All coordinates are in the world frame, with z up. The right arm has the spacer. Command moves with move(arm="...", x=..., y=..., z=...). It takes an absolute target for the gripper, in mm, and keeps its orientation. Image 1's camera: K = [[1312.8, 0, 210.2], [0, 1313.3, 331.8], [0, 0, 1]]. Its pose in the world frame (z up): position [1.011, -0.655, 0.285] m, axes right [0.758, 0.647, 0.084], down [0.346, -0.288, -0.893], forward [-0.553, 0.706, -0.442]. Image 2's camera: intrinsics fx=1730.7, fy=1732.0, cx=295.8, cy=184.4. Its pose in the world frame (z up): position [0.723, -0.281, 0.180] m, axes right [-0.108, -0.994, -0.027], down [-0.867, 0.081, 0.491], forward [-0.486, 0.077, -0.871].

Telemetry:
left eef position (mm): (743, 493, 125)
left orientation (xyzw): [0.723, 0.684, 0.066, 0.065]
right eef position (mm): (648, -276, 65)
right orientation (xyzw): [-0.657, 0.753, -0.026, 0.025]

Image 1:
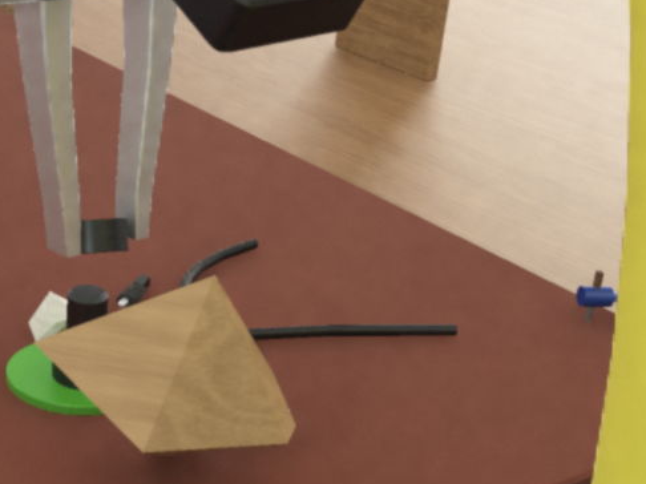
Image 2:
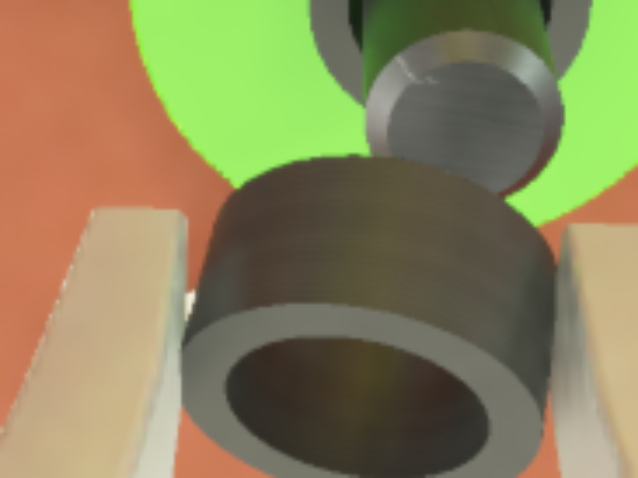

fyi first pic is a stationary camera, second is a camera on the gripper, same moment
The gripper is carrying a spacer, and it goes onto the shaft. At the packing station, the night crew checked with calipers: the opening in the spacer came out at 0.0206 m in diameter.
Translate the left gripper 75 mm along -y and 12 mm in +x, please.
move(arm="left", x=755, y=418, z=125)
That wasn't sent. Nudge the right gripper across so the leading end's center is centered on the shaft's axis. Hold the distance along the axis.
move(arm="right", x=652, y=-284, z=65)
